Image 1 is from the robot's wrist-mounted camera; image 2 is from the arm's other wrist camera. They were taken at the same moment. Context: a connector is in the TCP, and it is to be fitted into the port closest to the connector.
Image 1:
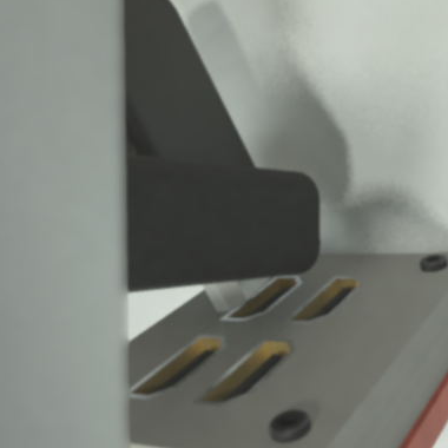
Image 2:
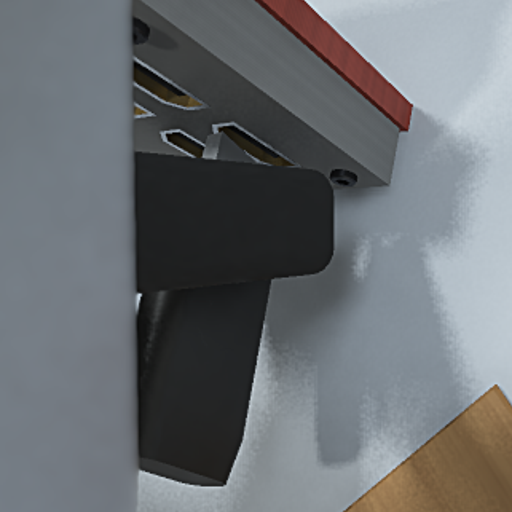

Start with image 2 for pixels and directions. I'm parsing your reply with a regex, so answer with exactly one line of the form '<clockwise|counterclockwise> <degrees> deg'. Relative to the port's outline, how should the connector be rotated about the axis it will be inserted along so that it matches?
counterclockwise 3 deg
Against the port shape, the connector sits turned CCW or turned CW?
CW
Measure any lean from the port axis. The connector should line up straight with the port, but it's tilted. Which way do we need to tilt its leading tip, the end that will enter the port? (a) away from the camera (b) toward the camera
b
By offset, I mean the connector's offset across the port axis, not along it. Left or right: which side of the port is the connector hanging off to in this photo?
left
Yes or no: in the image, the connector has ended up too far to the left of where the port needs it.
Yes
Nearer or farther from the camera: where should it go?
farther
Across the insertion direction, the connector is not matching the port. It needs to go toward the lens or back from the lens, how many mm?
Back from the lens, 1.5 mm.
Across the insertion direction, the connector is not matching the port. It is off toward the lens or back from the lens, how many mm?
Toward the lens, 1.5 mm.
